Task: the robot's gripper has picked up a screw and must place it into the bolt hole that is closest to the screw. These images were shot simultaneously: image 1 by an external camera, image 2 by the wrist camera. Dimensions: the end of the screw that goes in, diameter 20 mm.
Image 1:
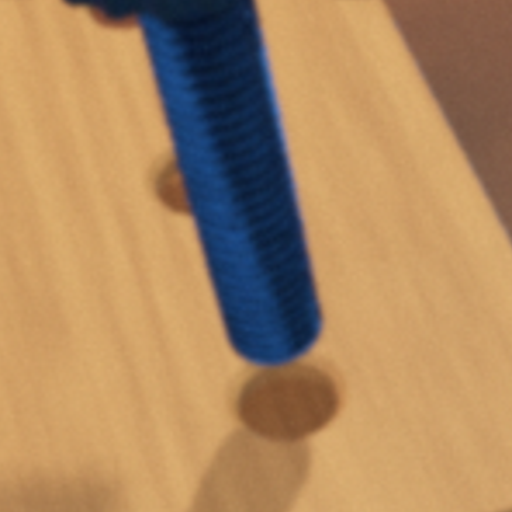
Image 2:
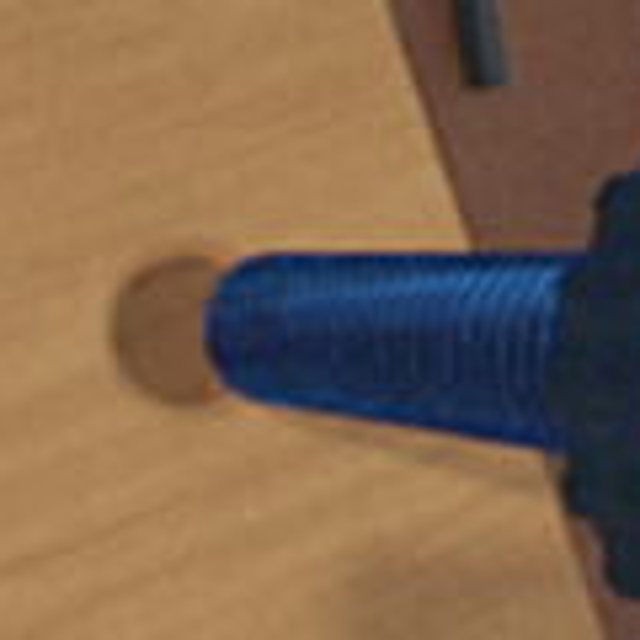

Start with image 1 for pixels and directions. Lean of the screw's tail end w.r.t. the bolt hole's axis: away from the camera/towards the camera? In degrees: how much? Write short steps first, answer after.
Leading end at (275, 329)
50 mm back along its center line: (232, 152)
If it were straight, that would be at (251, 141)
The difference has a component of 8.2 px towards the camera
At about 3.85 px/mm, that's 8.2 / 3.85 = 2.1 mm
Its tail end leans asin(2.1 / 50) = 2° that way, so its leading end points away from the camera
=> towards, 2°
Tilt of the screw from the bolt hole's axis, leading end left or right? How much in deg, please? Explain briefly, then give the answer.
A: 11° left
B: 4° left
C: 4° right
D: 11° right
Leading end at (275, 329)
50 mm back along its center line: (232, 152)
If it were straight, that would be at (251, 141)
The difference has a component of 20.2 px left
At about 5.67 px/mm, that's 20.2 / 5.67 = 3.6 mm
Its tail end leans asin(3.6 / 50) = 4° that way, so its leading end points right
=> C
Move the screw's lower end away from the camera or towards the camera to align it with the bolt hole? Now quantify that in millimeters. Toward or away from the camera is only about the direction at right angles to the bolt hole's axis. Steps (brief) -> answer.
Image 1: leading end at (275, 329), bolt hole at (287, 394)
Image 2: leading end at (271, 327), bolt hole at (192, 330)
Let g be the gap along the axis, d the offset away from image 1's camera, and s the offset to the right in image 1
s ≈ -0.7 mm
In image 1 it looks 13.1 mm out along the axis: 0.65 g + 0.76 d = 13.1
In image 2 it looks 9.8 mm out along the axis: 0.32 g - 0.94 d - 0.08 s = 9.8
Solving: g = 23.1 mm, d = -2.5 mm
=> away, 2.5 mm
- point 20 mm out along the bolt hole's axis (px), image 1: (279, 330)
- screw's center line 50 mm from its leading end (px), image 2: (468, 344)
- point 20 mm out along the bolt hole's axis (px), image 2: (244, 325)
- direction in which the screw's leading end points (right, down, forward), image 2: [-0.55, 0.01, 0.84]
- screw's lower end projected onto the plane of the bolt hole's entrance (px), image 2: (209, 332)
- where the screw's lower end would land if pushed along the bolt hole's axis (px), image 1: (284, 403)
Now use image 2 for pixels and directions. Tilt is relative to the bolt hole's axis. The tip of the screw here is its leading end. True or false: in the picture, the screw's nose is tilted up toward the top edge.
True
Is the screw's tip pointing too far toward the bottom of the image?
No
